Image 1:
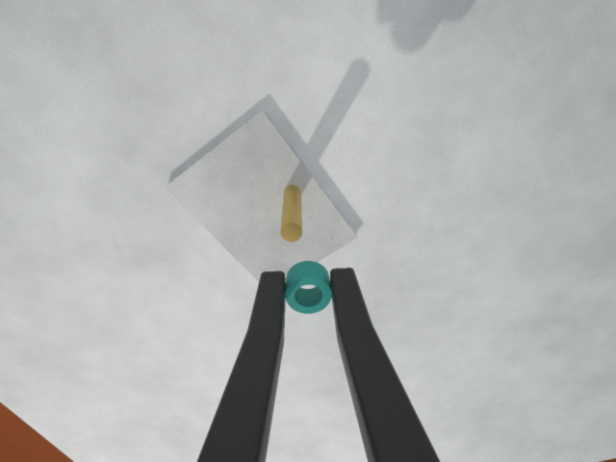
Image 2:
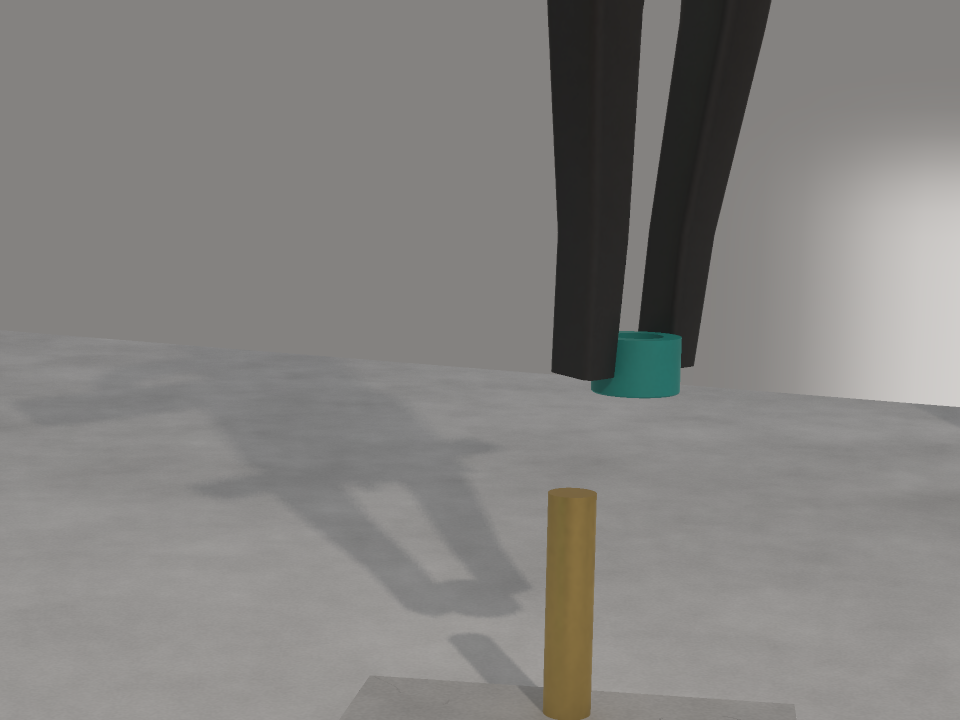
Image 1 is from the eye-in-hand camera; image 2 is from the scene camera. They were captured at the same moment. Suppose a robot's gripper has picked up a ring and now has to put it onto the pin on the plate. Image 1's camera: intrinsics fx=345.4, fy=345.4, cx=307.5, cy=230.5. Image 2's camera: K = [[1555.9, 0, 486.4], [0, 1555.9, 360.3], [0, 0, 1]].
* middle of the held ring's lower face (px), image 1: (307,278)
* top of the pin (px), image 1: (291,232)
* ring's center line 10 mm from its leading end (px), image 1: (308,295)
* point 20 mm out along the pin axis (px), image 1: (290,258)
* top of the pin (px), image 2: (572,492)
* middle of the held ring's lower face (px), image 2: (635,391)
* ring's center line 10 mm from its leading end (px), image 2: (636,338)
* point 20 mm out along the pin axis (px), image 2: (575,387)
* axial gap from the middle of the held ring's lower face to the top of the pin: 19.7 mm
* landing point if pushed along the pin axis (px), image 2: (631,496)
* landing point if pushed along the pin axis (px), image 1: (306,251)
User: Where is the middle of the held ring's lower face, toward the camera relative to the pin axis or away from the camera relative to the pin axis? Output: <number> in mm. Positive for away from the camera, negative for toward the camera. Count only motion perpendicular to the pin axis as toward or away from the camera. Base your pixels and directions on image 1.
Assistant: 9.2
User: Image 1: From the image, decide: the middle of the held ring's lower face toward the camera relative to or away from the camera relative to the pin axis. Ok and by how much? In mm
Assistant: away, 9.2 mm
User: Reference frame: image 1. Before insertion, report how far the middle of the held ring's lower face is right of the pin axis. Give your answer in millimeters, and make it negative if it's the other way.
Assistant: 6.3
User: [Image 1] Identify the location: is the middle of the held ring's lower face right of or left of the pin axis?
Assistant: right
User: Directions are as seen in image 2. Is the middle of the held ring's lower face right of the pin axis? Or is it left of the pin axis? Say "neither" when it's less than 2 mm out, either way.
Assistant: right
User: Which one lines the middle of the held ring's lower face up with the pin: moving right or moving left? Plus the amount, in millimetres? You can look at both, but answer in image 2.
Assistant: left, 11.1 mm
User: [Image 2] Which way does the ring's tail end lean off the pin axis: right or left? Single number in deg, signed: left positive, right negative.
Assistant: 0
